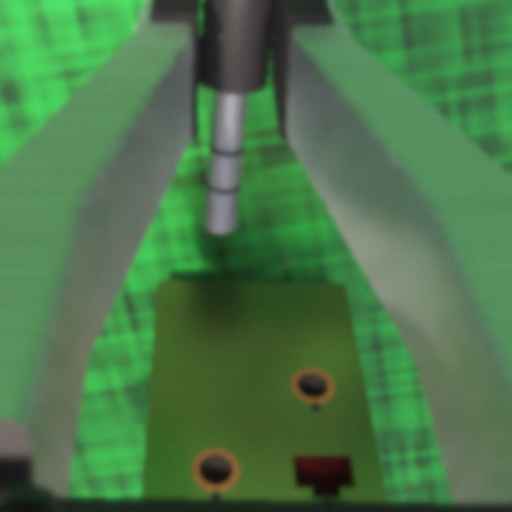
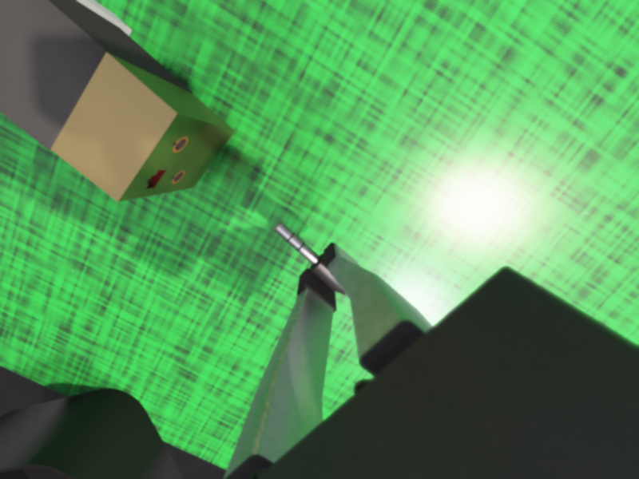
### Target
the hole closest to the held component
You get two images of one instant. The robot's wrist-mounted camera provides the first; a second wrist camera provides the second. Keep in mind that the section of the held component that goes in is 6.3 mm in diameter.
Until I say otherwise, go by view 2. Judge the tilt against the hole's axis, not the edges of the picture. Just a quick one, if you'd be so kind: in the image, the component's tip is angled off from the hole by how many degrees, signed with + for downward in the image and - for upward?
-2°
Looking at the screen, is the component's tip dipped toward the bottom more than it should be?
No
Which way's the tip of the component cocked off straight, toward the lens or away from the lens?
Toward
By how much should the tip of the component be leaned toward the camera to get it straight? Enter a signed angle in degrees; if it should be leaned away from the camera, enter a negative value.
-6°
